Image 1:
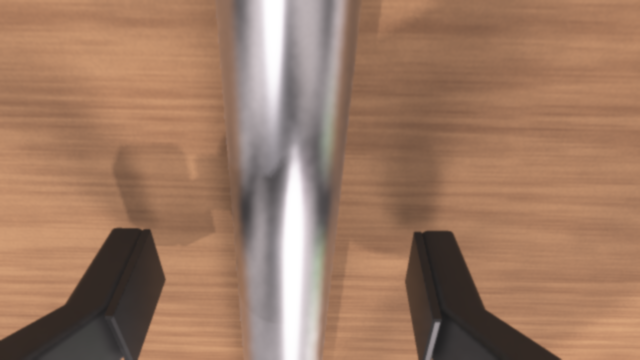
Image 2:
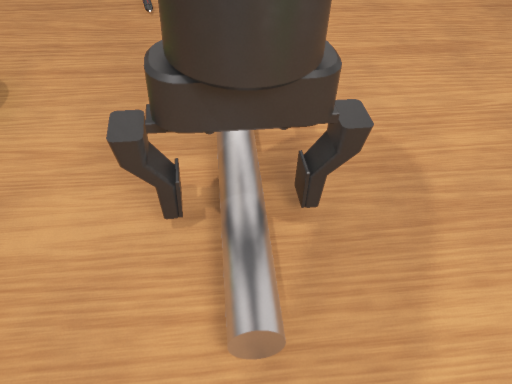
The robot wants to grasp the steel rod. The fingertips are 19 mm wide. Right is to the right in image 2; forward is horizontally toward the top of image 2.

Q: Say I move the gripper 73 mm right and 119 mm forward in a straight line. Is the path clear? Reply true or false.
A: false
